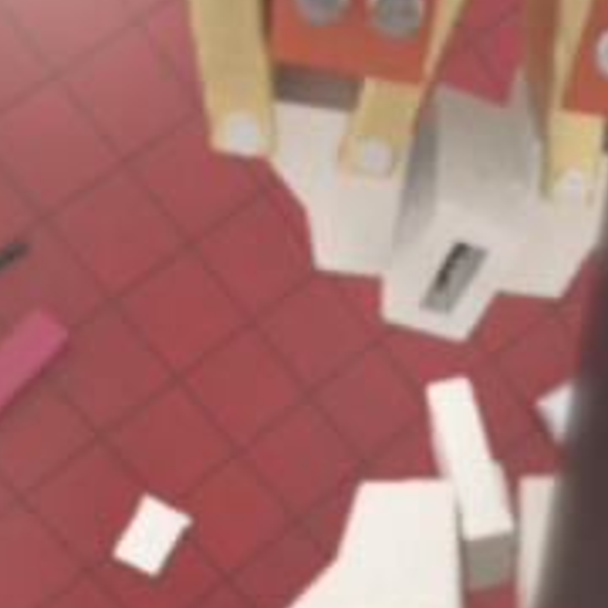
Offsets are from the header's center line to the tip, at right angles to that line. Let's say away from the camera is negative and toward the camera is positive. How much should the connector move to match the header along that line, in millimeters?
-1.3 mm

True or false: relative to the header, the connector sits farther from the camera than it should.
False

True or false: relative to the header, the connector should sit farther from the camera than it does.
True

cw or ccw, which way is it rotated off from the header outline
ccw

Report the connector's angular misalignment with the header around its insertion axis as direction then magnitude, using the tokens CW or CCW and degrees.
CCW 25.9

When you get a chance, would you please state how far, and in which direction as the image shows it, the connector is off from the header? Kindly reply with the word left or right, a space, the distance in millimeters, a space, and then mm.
left 0.8 mm

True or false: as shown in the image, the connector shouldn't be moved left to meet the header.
True

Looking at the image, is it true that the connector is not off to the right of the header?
Yes

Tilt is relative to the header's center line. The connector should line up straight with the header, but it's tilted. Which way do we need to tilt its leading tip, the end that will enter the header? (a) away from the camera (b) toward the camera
a

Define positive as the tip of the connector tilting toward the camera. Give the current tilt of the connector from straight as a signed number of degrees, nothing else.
4.7

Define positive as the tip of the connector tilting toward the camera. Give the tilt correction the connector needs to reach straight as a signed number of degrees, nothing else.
-4.7

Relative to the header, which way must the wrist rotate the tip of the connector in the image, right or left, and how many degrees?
Right, 12.0 degrees

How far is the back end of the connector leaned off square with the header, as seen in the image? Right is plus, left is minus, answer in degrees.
12.0°

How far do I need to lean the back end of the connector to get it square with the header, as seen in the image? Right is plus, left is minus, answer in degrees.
-12.0°
